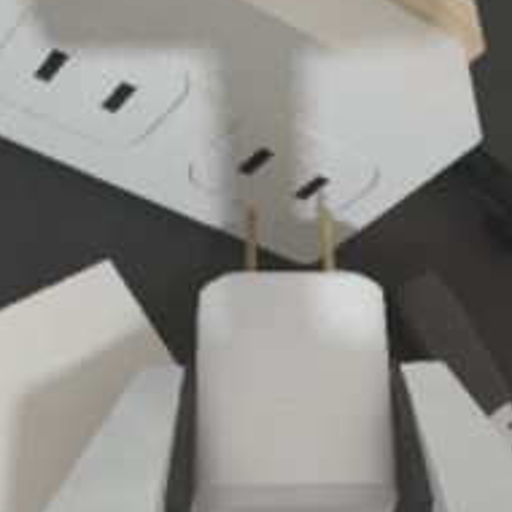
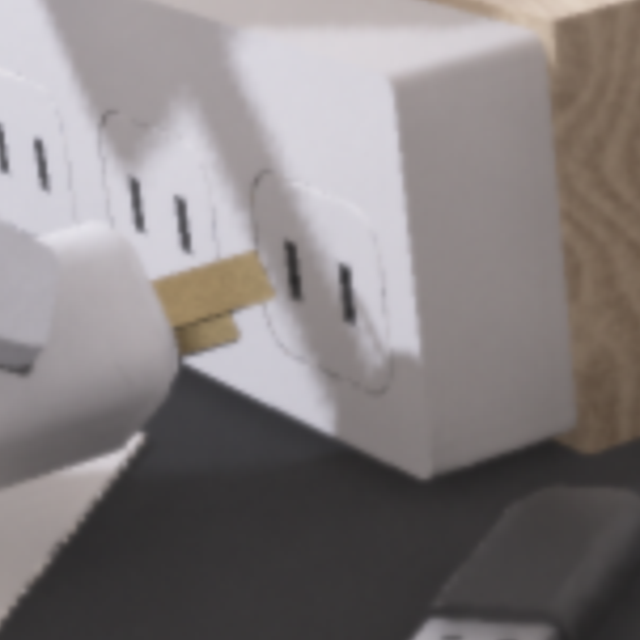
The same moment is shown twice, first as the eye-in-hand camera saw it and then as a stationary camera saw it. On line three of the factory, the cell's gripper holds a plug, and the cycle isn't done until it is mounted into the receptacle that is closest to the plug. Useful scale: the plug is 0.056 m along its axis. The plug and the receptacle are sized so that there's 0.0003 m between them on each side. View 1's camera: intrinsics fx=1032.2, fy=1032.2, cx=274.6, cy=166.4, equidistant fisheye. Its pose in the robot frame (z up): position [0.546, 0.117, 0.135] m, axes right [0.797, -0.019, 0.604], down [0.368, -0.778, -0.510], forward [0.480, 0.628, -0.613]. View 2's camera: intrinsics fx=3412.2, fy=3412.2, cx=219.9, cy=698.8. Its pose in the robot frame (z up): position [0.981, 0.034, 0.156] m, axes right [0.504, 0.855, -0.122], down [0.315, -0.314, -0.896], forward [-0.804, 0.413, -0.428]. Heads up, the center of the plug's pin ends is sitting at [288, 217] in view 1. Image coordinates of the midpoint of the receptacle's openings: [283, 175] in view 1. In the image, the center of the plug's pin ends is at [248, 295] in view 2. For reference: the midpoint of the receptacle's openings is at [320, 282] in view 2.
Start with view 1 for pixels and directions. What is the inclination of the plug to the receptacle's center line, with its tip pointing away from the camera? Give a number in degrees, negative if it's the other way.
0

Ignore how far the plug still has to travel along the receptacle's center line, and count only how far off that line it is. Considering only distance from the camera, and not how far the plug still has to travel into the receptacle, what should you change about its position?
Move it farther from the camera

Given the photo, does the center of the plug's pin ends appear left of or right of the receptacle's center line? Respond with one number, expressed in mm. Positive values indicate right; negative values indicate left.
0.7

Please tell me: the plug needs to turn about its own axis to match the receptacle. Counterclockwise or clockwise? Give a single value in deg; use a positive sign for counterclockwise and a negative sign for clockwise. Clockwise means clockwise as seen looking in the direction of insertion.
-37
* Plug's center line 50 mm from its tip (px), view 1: [294, 490]
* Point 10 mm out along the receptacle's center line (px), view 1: [284, 220]
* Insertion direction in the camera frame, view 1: [-0.01, -0.77, 0.63]
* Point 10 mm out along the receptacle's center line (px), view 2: [249, 304]
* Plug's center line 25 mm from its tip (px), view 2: [66, 351]
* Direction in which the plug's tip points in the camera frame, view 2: [0.86, -0.31, 0.40]
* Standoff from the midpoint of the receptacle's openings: 10.1 mm
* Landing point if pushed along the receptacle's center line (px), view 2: [318, 273]
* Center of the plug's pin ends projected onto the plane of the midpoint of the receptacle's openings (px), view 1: [287, 172]

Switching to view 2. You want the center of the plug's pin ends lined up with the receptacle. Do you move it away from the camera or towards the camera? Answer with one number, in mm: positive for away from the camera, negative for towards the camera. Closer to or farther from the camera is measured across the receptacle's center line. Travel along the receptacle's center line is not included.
0.4
